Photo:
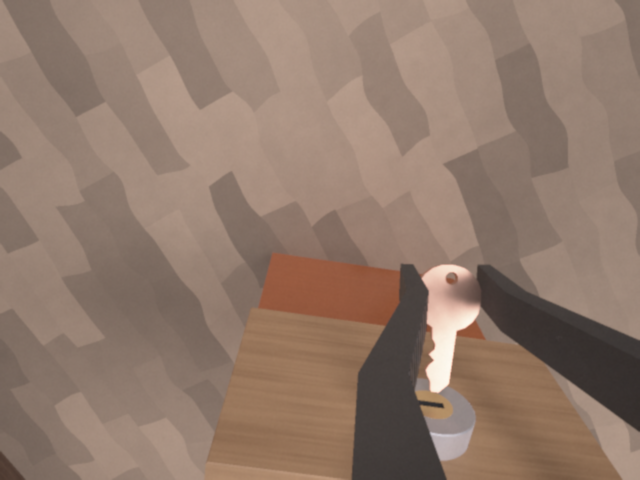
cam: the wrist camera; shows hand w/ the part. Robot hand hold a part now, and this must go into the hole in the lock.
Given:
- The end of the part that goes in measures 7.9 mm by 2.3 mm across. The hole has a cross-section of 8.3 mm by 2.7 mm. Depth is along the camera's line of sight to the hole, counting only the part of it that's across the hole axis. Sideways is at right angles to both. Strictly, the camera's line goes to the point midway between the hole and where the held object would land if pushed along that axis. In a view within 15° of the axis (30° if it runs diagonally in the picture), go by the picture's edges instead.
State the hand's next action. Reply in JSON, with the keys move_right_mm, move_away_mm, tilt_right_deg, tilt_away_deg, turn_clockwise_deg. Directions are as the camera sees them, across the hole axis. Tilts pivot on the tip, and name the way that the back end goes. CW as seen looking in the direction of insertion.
{"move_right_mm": 0.2, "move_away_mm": -0.7, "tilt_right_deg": 6, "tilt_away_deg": -21, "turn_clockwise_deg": 0}
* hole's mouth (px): [430, 404]
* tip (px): [433, 390]
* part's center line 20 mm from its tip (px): [443, 326]
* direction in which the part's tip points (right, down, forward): [-0.15, 0.99, -0.02]
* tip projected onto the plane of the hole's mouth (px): [430, 402]
